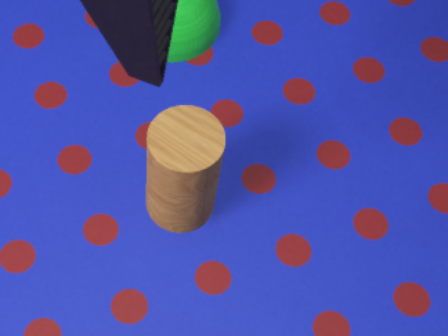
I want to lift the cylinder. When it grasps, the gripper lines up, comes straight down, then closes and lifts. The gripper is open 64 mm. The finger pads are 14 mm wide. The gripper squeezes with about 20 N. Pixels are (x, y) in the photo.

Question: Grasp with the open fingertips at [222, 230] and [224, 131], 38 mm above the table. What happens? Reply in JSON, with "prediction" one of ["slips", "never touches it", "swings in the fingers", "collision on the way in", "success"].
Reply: {"prediction": "slips"}
